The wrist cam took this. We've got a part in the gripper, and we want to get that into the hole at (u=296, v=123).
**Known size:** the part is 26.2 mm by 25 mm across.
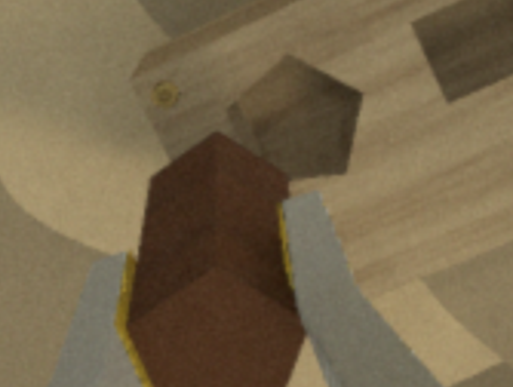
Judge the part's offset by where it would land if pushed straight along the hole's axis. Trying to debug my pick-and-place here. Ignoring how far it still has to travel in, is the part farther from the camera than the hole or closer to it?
Farther
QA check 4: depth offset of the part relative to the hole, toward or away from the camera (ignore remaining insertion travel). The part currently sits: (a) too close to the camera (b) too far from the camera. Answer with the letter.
b
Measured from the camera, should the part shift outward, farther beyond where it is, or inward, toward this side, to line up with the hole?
Inward
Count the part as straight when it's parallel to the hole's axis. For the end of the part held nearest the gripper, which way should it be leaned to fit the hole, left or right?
left
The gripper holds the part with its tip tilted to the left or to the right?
The tip is tilted to the left.
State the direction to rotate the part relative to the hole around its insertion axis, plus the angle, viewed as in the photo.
counterclockwise, 7°
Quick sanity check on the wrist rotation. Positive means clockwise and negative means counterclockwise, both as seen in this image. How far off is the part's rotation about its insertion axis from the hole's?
7°
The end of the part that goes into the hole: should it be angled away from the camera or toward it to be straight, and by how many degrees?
Away from the camera, 6°
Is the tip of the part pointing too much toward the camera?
Yes
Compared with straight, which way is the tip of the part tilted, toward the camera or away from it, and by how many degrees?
Toward the camera, 6°
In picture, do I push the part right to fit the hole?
Yes
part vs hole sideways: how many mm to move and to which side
15.0 mm, right
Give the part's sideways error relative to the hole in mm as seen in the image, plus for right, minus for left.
-15.0 mm
